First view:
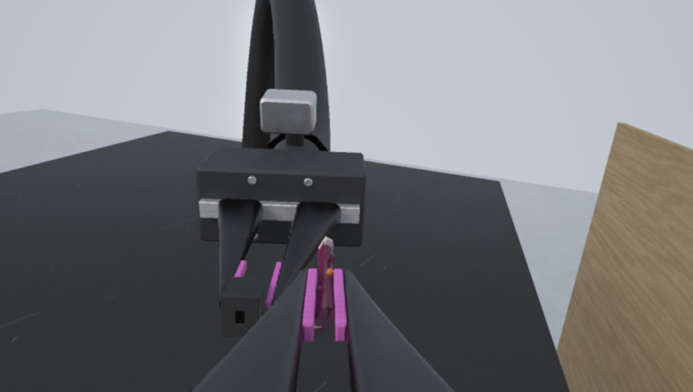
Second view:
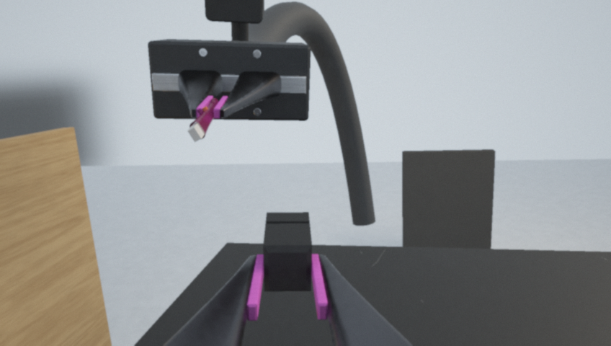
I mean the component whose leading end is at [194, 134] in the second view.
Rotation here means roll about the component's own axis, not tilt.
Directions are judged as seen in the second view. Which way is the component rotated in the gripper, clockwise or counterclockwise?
Counterclockwise
